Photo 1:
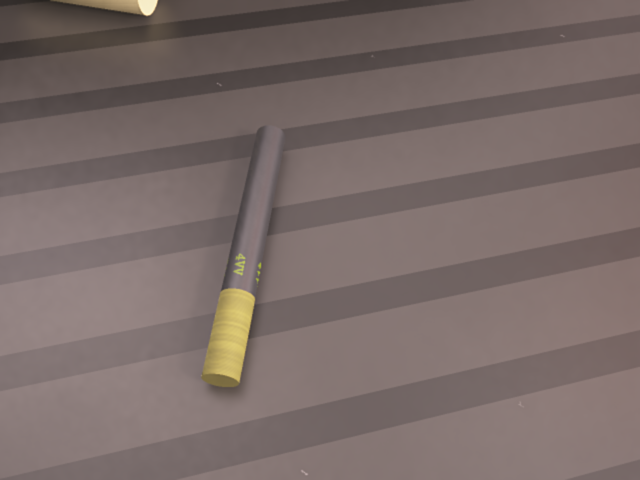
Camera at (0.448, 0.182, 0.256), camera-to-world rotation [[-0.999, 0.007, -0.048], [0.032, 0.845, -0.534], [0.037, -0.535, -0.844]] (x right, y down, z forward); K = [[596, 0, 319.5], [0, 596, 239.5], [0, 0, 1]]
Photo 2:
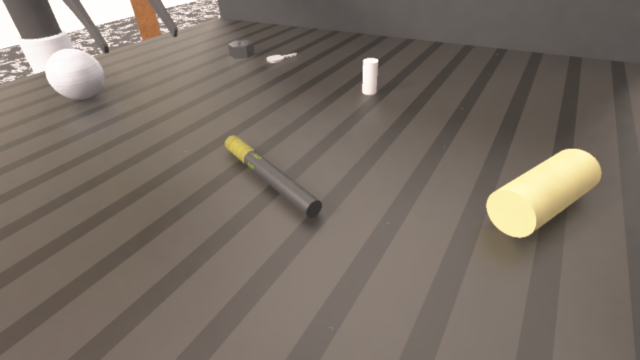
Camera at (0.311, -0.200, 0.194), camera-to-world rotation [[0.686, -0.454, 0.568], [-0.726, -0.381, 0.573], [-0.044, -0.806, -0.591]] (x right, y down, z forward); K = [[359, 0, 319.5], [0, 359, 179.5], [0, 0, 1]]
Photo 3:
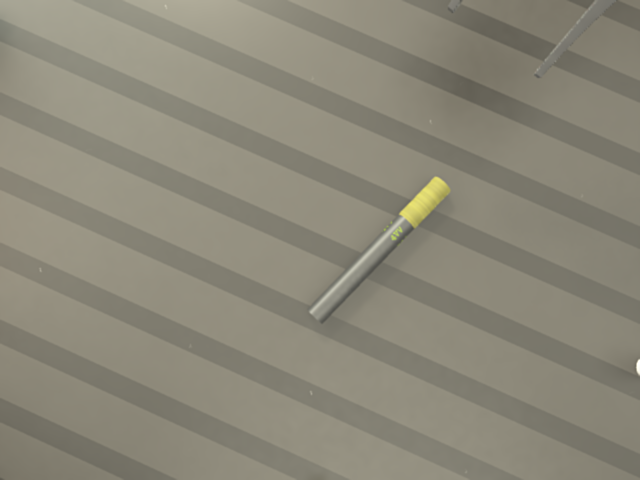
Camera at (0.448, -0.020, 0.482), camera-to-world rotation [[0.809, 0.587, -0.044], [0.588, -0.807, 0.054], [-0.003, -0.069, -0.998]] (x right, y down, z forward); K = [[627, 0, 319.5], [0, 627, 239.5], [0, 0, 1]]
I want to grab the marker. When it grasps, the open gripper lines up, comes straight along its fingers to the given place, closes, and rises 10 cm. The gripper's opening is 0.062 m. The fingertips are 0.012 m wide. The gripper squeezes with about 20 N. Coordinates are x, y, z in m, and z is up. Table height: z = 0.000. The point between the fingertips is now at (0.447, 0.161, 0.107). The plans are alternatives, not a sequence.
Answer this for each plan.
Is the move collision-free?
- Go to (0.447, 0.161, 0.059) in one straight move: Yes
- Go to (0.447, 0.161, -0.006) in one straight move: No
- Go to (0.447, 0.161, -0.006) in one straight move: No
